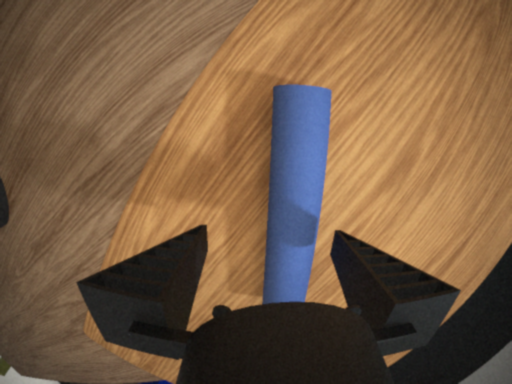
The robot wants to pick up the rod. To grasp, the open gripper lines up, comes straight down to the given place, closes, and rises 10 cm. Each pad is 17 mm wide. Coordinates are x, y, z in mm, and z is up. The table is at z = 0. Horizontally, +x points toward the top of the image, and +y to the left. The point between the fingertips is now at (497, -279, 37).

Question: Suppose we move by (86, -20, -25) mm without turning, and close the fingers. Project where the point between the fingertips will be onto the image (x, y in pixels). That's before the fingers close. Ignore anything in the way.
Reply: (305, 86)

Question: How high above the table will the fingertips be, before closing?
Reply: 12 mm

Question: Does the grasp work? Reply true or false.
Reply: true

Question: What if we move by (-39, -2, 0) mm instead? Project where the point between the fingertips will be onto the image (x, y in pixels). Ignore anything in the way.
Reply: (273, 292)

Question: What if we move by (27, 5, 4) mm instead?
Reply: (263, 198)
